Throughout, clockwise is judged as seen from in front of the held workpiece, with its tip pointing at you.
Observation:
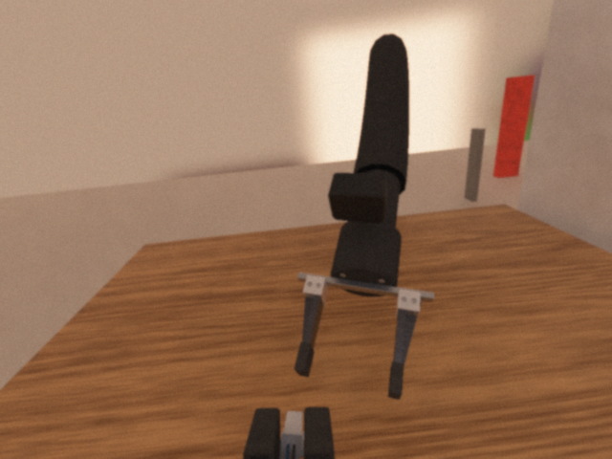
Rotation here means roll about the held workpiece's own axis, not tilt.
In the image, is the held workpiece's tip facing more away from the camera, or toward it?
away
